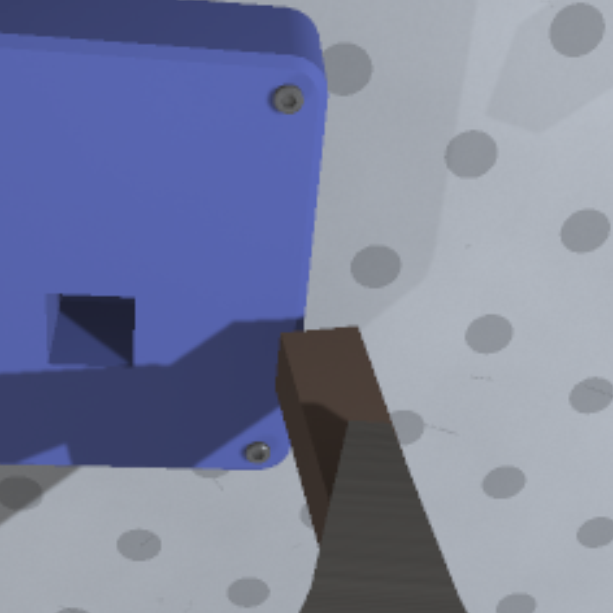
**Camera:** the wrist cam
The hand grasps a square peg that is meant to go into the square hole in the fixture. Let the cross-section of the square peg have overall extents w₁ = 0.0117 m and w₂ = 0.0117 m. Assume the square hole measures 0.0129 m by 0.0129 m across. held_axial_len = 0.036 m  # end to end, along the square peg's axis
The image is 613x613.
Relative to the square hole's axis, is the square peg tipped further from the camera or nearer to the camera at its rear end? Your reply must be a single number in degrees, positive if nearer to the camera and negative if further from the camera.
-10

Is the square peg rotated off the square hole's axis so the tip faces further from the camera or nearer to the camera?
nearer

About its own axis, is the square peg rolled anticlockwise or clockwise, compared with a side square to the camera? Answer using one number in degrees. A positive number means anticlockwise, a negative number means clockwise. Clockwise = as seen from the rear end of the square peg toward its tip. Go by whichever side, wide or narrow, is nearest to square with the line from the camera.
-17

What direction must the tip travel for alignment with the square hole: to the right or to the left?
left

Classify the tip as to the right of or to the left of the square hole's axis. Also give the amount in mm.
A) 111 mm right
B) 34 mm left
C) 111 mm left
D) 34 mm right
D

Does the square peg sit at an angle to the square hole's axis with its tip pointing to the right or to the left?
left

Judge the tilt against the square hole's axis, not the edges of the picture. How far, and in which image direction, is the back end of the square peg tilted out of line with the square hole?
10° to the right

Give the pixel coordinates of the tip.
(315, 357)

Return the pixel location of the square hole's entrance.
(90, 331)

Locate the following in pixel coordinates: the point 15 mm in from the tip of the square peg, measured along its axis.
(339, 432)

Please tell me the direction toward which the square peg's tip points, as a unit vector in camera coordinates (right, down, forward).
[-0.26, -0.70, 0.67]

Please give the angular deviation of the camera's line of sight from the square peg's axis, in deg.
48 deg

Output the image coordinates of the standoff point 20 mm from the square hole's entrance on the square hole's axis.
(77, 414)

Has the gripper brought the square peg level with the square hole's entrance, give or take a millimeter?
no

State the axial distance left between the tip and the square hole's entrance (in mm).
6 mm

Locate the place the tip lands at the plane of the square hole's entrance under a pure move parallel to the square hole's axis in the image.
(313, 335)

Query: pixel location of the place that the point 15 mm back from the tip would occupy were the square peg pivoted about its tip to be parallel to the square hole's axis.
(322, 419)
